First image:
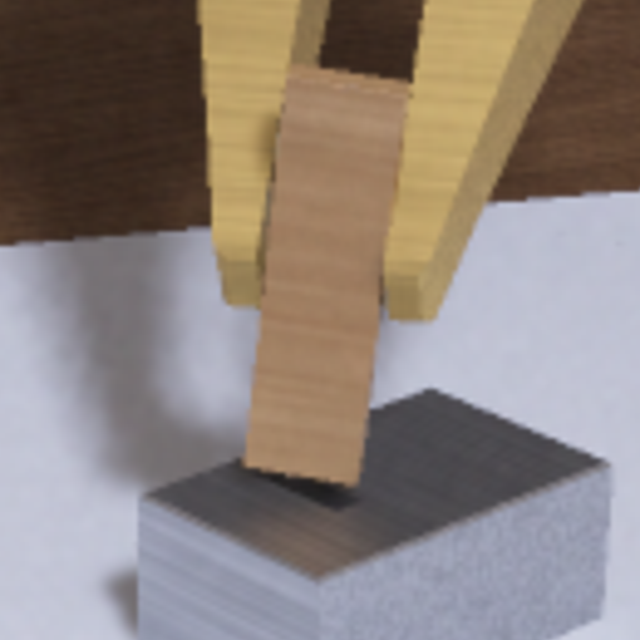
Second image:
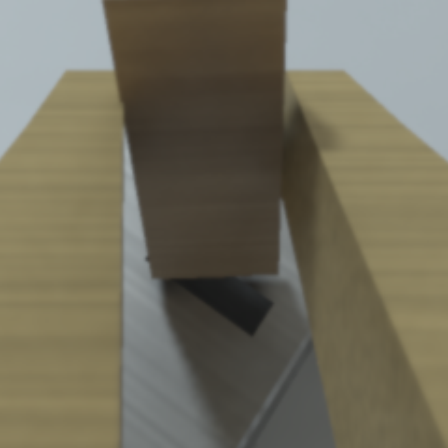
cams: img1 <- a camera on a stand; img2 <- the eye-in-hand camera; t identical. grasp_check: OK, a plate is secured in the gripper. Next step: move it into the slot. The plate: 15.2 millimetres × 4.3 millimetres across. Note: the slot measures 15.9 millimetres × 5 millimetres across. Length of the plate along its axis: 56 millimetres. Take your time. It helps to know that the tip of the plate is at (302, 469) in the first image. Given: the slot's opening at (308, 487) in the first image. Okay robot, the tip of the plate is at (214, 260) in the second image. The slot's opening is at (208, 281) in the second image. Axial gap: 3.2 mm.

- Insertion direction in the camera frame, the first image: [-0.01, 0.87, 0.50]
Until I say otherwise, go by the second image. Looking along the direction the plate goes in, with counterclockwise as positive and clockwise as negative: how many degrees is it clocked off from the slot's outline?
36°
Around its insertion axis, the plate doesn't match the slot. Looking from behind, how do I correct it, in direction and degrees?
Clockwise by 36°
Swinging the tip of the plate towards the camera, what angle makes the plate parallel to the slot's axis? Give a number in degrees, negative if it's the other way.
-3
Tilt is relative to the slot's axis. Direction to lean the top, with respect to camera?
Toward the camera.
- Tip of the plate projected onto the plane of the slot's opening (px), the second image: (212, 269)
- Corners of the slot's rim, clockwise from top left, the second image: (167, 228), (274, 303), (252, 337), (144, 259)
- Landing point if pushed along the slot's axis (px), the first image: (301, 491)
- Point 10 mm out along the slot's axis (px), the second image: (213, 251)
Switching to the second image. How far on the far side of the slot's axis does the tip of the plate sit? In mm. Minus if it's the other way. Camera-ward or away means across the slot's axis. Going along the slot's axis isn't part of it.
1.5
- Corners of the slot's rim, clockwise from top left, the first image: (253, 473), (280, 463), (362, 501), (336, 511)
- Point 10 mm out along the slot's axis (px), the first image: (310, 418)
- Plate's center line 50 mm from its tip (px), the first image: (343, 124)
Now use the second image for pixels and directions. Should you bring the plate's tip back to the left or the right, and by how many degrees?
The left, 6°
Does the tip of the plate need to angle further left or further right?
Further left
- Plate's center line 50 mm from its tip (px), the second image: (196, 17)
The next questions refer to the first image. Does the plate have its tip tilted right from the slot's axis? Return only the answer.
No
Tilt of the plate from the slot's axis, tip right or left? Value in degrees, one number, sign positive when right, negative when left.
-4
